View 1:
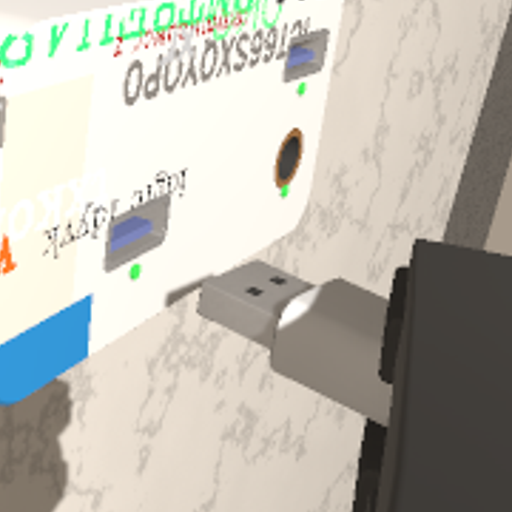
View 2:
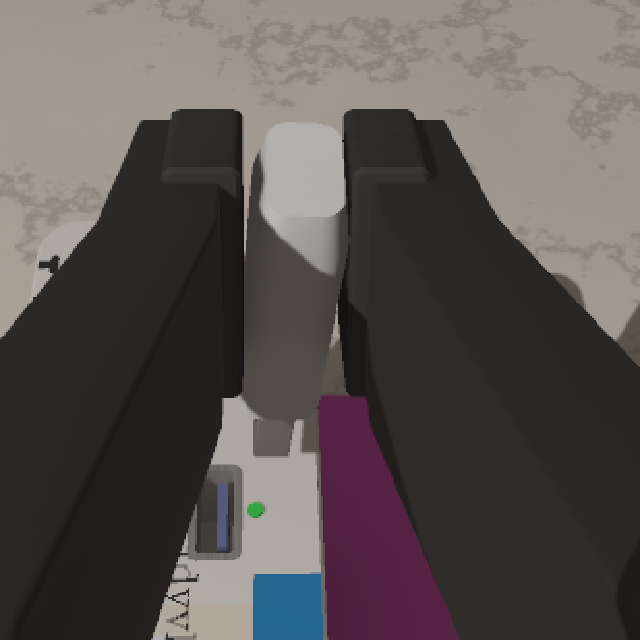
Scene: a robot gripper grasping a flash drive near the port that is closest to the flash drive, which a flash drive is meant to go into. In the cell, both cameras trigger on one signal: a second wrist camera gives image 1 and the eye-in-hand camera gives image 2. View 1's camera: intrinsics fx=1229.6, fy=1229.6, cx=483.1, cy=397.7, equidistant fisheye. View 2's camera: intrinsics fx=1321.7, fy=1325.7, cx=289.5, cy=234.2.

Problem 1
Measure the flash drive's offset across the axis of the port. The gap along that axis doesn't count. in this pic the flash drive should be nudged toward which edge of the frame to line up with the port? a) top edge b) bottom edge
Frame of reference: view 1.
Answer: a
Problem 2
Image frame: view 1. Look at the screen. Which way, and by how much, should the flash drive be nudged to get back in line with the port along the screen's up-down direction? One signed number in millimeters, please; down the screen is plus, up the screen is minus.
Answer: -3 mm
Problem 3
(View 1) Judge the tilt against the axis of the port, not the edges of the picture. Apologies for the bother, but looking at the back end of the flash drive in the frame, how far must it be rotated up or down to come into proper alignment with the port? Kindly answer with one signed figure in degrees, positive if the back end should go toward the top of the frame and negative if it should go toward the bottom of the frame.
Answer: +6.5°
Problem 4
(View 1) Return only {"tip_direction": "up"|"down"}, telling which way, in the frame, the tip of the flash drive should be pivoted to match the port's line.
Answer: {"tip_direction": "down"}
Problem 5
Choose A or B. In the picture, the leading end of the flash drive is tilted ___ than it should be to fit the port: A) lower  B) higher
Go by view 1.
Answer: B
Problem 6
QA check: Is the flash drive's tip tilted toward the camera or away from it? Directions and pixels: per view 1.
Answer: The tip is tilted 5.6° away from the camera.
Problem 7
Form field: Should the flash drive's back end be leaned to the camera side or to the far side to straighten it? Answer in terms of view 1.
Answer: The back end should be leaned 5.6° to the far side.
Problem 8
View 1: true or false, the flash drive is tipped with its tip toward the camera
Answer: false
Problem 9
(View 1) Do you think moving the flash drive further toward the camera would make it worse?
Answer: No
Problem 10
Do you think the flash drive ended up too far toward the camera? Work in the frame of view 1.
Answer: No
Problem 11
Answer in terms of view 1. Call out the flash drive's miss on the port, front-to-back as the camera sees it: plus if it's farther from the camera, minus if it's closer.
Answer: +11 mm
